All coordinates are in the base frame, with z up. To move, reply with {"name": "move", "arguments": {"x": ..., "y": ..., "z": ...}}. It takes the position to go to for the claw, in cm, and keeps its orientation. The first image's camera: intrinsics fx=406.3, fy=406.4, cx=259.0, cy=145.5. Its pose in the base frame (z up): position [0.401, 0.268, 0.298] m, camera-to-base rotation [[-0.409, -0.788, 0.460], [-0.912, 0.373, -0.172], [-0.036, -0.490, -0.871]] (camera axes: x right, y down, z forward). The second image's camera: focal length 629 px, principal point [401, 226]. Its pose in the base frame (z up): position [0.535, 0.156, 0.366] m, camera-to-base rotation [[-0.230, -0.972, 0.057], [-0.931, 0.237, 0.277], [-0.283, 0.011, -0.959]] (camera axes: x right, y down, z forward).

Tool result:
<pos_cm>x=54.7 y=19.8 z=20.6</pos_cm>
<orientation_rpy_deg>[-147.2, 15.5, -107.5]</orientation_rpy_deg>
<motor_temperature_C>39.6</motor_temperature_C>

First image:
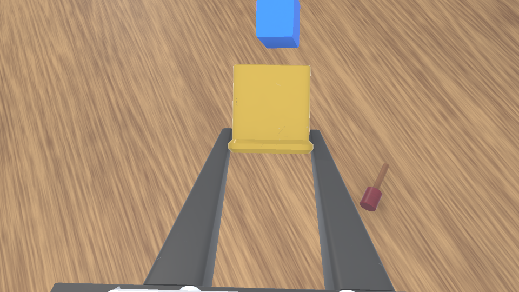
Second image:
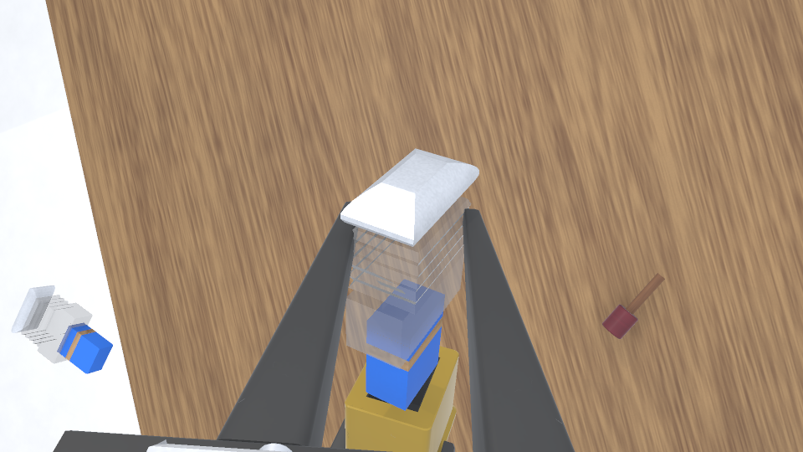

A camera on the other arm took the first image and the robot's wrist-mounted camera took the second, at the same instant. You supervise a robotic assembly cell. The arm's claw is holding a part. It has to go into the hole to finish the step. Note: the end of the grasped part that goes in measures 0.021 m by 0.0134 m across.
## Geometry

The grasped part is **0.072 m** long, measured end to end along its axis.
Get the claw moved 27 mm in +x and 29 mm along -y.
{"name": "move", "arguments": {"x": 57.4, "y": 16.9, "z": 20.6}}
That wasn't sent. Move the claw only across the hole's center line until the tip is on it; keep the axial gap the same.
{"name": "move", "arguments": {"x": 55.3, "y": 19.8, "z": 19.7}}
